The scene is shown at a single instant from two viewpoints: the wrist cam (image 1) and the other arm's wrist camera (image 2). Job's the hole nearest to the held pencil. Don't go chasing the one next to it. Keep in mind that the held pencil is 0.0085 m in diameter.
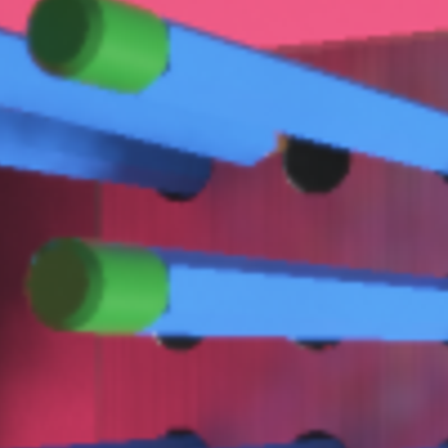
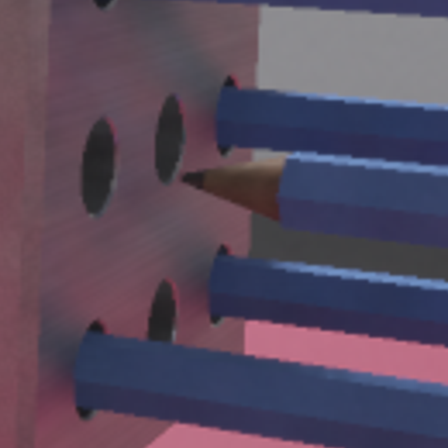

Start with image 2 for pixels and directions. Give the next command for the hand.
It's lined up and straight, so guide it straight in.

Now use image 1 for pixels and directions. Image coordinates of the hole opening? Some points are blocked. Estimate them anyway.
(316, 156)

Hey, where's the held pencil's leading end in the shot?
(288, 145)

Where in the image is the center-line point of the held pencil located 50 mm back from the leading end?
(104, 94)

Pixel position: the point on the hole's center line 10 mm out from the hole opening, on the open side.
(287, 150)

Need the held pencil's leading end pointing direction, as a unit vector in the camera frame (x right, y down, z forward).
[0.52, 0.02, 0.85]

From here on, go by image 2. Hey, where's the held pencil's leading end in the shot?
(181, 177)

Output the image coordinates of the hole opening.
(100, 167)

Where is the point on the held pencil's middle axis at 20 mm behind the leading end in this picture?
(366, 198)

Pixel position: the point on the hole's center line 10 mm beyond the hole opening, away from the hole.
(187, 176)

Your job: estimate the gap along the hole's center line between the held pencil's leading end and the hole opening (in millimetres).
9.6 mm

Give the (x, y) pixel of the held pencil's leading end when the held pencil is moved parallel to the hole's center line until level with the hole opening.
(98, 168)

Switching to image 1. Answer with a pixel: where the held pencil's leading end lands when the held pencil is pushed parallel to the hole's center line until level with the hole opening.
(316, 151)
